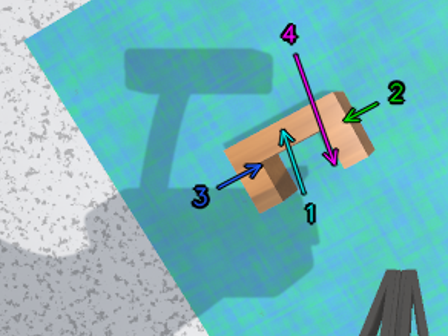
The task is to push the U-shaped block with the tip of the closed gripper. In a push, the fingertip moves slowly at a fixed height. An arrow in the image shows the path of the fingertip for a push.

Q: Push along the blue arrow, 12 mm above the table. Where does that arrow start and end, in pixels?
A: From (218, 187) to (259, 165)

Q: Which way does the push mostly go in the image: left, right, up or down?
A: right

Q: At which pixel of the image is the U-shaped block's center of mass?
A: (299, 143)

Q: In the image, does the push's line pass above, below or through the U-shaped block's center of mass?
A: Through it

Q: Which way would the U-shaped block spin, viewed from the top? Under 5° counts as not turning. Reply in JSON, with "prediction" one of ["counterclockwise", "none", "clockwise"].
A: {"prediction": "none"}
